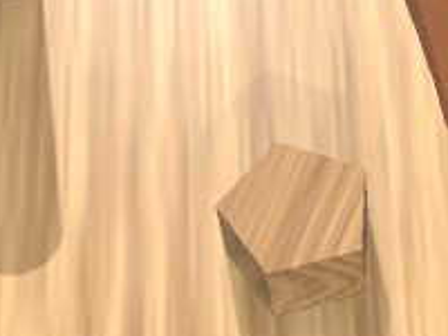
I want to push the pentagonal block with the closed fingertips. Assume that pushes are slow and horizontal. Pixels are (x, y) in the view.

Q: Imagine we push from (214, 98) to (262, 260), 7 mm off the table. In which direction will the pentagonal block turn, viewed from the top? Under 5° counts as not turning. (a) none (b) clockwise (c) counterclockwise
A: c

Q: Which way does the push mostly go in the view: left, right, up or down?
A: down
